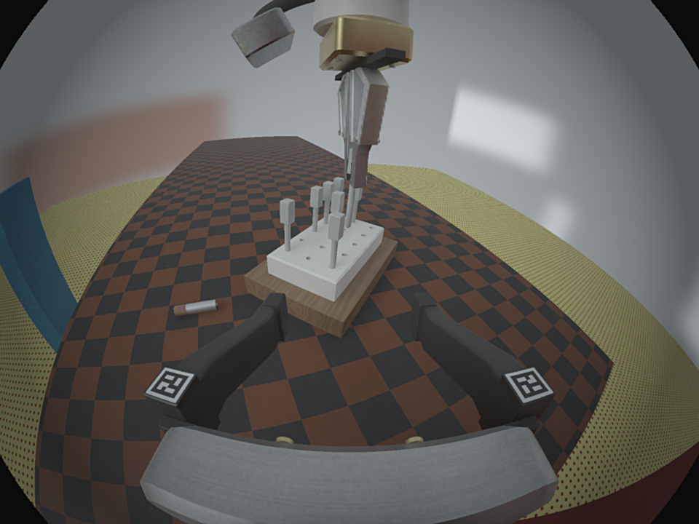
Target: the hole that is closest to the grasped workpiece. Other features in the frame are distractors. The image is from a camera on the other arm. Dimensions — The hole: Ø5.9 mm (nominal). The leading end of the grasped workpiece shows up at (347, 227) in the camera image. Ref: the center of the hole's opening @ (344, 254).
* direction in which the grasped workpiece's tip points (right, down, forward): [-0.11, 0.83, 0.55]
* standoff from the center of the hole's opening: 29.4 mm
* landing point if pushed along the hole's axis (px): (344, 254)
